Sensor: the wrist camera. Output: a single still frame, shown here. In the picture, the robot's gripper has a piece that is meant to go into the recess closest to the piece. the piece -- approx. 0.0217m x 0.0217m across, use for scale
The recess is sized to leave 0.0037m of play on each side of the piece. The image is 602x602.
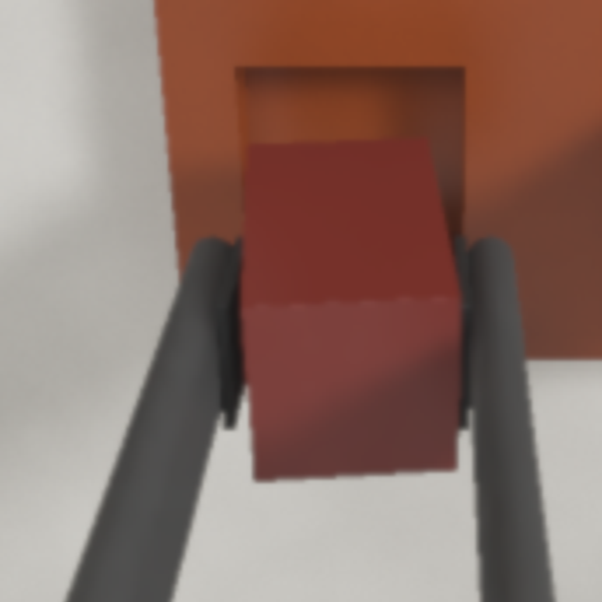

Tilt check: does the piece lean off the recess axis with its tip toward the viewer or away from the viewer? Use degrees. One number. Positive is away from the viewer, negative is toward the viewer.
1

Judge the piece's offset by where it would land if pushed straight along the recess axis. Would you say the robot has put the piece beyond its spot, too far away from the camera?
Yes

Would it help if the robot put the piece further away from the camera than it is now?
No
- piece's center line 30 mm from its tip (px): (351, 356)
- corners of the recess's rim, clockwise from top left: (234, 65), (466, 65), (463, 265), (247, 265)

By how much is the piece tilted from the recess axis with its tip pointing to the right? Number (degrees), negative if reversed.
-5
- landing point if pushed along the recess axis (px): (344, 177)
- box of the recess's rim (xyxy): [234, 65, 466, 265]
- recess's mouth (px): (353, 169)

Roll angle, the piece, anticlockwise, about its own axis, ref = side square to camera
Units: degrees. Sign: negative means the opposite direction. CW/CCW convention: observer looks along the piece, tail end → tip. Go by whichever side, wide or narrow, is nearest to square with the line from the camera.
-3
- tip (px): (340, 219)
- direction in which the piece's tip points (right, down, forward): [-0.09, -0.46, 0.88]
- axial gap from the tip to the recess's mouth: 11.3 mm
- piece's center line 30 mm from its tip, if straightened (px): (325, 357)
